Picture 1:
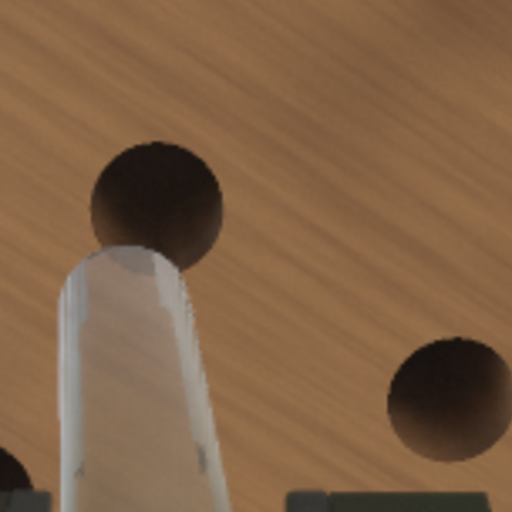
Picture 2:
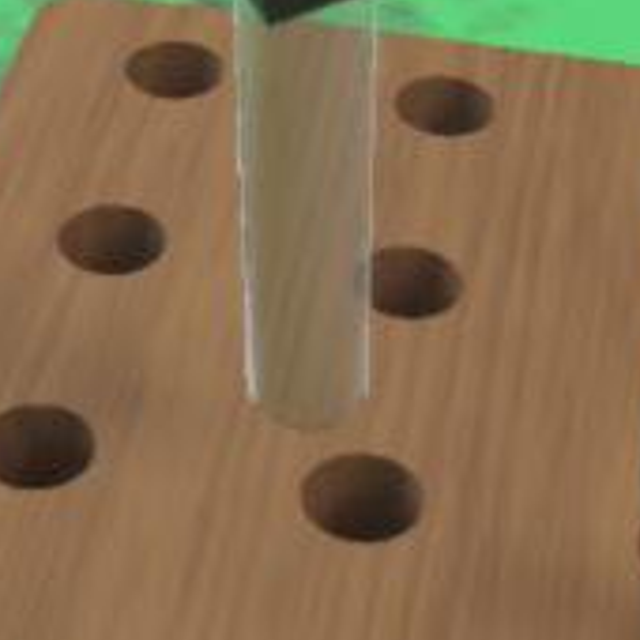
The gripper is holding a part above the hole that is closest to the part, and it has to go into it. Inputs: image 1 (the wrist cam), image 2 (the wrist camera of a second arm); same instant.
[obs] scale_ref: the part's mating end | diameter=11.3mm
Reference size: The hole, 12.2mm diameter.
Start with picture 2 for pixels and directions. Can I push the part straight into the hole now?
Not yet. Swing the part's back end 3 degrees to the right and 5 degrees away from the viewer, pivoting on its tip. Move the part 6 mm to the right. Then guide it straight in.
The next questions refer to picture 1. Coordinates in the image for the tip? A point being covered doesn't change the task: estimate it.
(124, 306)
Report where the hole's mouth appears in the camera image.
(156, 210)
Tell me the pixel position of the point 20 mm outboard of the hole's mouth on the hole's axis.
(154, 258)
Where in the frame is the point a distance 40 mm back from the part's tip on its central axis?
(143, 492)
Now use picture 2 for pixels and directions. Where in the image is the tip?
(307, 389)
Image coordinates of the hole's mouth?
(362, 497)
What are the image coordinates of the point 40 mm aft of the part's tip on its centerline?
(305, 62)
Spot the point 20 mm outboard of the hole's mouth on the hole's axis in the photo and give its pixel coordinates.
(376, 348)
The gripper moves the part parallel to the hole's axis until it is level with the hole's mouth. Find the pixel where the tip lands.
(301, 493)
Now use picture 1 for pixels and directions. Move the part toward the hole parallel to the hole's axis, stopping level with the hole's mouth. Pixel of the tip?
(128, 269)
